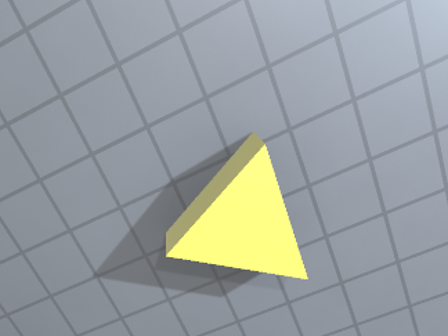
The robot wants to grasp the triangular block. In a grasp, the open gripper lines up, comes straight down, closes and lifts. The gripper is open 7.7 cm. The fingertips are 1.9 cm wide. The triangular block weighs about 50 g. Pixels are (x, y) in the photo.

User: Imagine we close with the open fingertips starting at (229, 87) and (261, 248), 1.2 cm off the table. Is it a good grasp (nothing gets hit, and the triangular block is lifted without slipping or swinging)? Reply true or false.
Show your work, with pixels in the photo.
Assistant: Way in: a finger hits the triangular block at (288, 260).
Answer: false
